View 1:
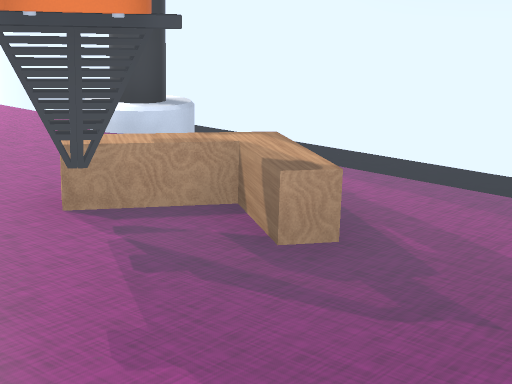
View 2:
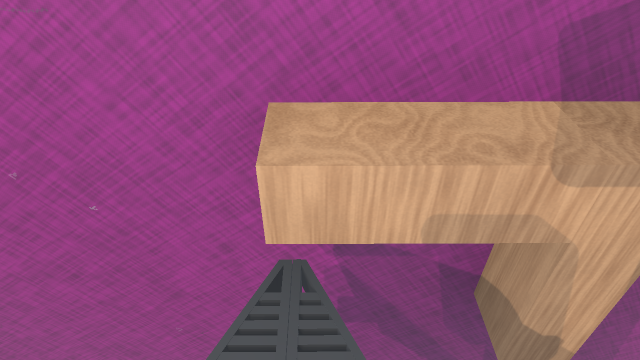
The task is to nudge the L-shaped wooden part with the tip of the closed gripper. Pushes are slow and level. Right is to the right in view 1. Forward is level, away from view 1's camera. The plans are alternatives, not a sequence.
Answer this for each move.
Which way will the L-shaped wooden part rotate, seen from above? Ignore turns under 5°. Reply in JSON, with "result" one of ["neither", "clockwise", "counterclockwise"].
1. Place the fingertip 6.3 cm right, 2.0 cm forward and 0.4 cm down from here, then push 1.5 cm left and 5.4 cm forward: {"result": "neither"}
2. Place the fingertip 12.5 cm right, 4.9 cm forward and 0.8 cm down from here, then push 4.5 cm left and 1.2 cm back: {"result": "neither"}
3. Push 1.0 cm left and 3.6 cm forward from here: {"result": "clockwise"}
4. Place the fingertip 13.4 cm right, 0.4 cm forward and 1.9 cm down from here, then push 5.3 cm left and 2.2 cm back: {"result": "clockwise"}
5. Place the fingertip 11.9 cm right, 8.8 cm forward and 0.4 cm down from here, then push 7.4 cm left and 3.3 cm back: {"result": "counterclockwise"}
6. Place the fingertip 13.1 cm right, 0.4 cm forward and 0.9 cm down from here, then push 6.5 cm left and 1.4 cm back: {"result": "clockwise"}
